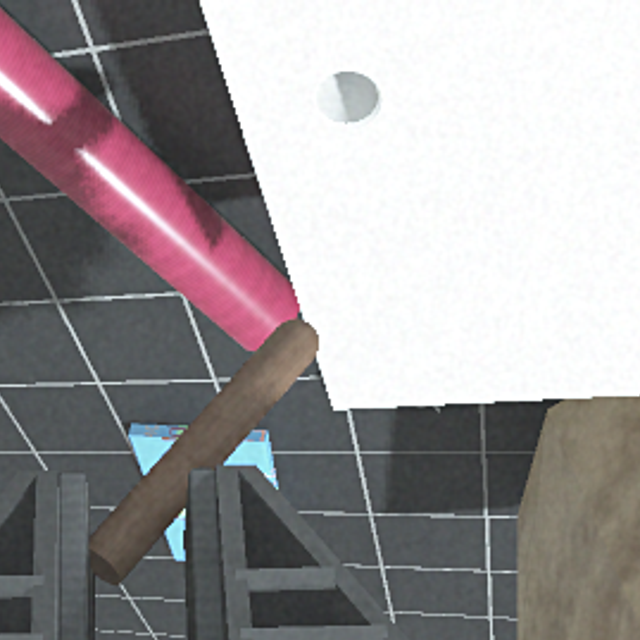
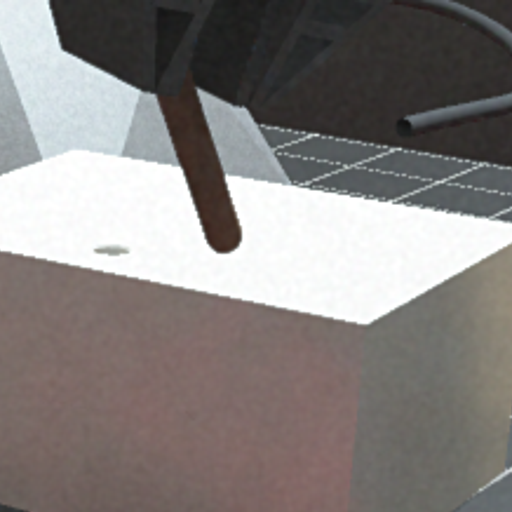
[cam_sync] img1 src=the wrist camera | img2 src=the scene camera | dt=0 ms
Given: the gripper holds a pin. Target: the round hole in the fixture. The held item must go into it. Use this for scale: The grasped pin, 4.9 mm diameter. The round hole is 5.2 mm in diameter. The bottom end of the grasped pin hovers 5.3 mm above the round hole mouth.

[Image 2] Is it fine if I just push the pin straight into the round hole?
No. Swing the pin's tail end 20° right and 17° away from the camera, pivoting on its tip. Shift the pin 15.6 mm left and 16.8 mm away from the camera. Then guide it straight in.
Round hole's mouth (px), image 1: (346, 101)
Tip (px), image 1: (308, 328)
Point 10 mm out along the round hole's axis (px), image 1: (331, 188)
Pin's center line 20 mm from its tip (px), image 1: (190, 462)
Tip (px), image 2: (229, 250)
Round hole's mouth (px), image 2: (111, 249)
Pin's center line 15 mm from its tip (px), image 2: (196, 153)
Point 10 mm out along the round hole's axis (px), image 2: (114, 178)
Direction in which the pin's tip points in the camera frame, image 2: [0.36, 0.73, 0.58]
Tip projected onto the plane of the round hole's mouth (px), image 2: (226, 290)
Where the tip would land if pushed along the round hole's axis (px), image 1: (314, 288)
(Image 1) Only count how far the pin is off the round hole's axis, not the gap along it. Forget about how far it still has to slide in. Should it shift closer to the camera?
Yes
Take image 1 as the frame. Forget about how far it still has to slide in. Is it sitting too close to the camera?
No
